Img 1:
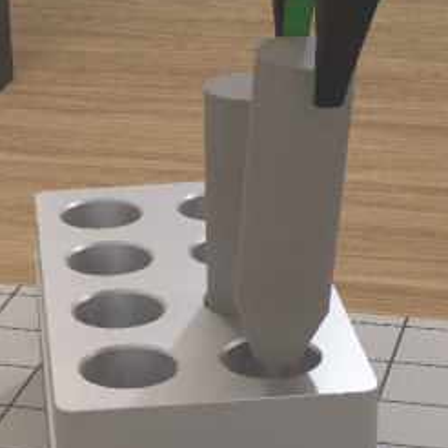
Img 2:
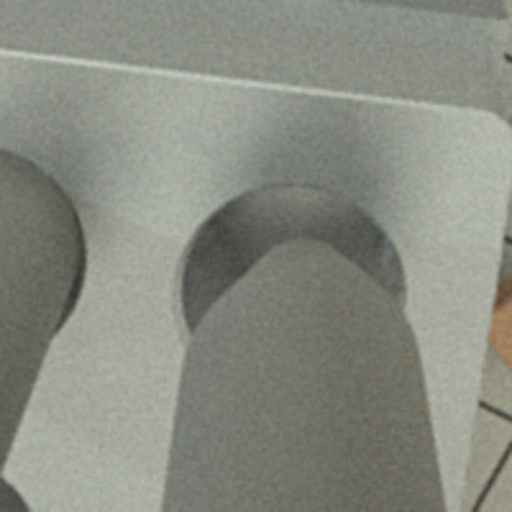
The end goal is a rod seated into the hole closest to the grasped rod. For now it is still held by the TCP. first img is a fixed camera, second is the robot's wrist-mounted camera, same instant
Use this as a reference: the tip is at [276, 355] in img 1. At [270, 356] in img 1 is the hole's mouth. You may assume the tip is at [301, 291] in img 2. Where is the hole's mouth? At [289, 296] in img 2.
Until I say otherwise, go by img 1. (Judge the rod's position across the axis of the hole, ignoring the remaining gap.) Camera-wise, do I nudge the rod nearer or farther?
farther

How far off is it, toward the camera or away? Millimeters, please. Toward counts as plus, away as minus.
+1.2 mm

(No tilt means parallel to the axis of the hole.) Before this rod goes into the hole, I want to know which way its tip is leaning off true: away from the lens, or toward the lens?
Away from the lens

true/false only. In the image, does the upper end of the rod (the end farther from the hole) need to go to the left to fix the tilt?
true

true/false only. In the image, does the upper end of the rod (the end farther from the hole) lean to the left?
false
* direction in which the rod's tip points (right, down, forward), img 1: [-0.04, 0.87, 0.49]
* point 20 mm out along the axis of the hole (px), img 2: [279, 409]
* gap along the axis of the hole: 0.8 mm
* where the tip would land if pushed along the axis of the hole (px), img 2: [301, 286]
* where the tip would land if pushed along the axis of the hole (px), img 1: [276, 357]
